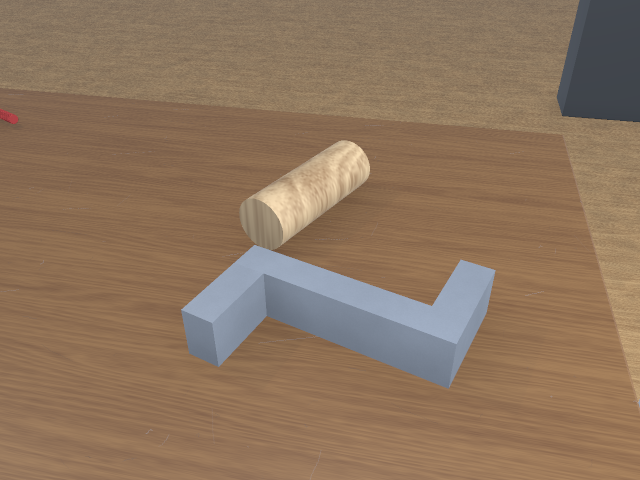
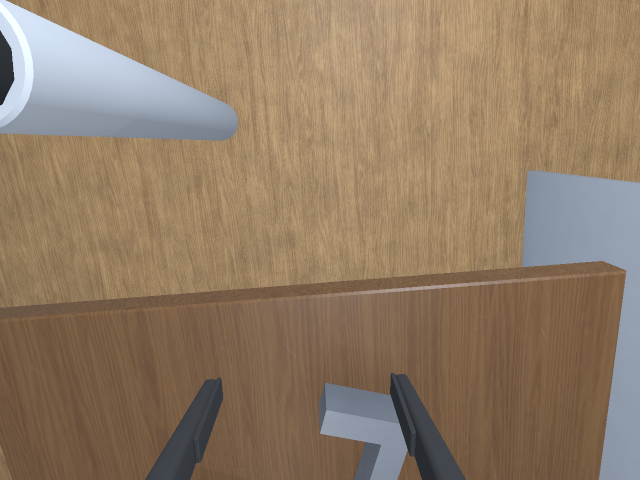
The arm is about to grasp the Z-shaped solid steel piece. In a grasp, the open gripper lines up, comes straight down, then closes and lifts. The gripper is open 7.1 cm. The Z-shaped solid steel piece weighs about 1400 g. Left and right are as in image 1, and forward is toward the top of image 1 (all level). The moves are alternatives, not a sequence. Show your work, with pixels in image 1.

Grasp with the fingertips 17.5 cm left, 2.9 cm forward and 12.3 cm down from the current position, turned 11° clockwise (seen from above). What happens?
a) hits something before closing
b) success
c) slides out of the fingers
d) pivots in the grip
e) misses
Open fingertips: [342, 308] and [386, 246]
Their height above the table: 2.0 cm
Way in: a finger hits the Z-shaped solid steel piece at [349, 293].
Answer: a

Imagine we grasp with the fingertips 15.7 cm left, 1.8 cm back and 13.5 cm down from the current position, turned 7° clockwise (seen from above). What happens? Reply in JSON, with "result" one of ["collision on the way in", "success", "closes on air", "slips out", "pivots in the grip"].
Open fingertips: [381, 384] and [416, 304]
Their height above the table: 0.8 cm
Way in: clear.
The fingers overlap it by 2.6 cm from their tips.
Width at the pads: 2.2 cm
Once gripped, the pads press on it about 5° from head-on.
Weight: about 1400 g
Center of mass: [344, 311], 3.7 cm horizontally from the middle of where it's gripped
That's more twist than the pads can resist.
Answer: {"result": "pivots in the grip"}

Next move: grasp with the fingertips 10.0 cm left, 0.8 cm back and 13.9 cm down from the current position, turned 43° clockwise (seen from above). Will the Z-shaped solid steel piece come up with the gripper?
Open fingertips: [447, 356] and [534, 312]
Their height above the table: 0.4 cm
Way in: a finger hits the Z-shaped solid steel piece at [459, 323].
Answer: No.
